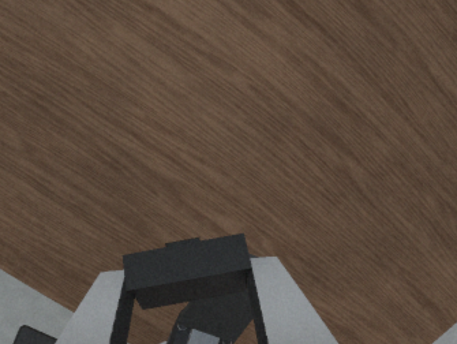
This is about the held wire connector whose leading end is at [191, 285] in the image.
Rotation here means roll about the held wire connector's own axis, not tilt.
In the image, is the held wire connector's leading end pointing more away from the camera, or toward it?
Away
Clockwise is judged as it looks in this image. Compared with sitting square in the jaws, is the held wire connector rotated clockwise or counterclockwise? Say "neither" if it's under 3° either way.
Counterclockwise
